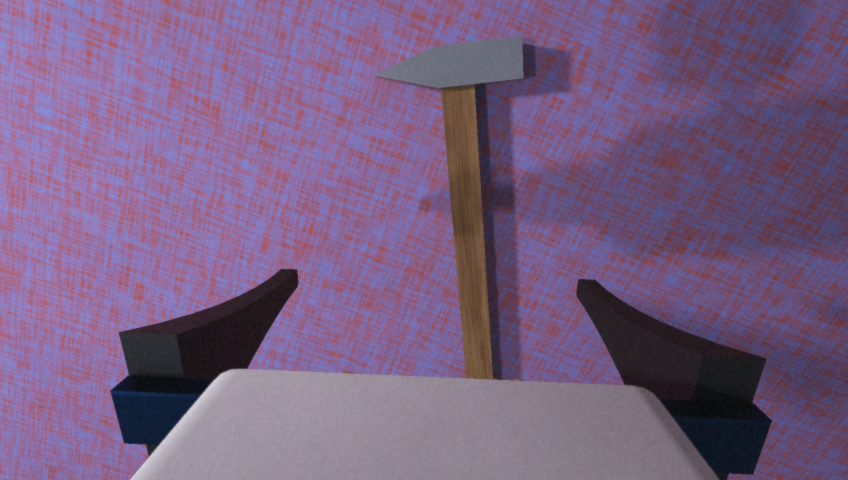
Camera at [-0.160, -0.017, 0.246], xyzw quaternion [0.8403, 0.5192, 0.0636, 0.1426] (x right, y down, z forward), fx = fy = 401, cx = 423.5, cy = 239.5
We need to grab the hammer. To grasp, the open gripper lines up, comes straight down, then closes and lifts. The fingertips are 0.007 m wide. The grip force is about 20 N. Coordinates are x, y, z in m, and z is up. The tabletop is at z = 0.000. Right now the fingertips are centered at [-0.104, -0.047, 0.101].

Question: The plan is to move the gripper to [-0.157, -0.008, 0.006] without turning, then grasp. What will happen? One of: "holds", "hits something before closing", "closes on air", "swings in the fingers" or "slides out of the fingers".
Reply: holds
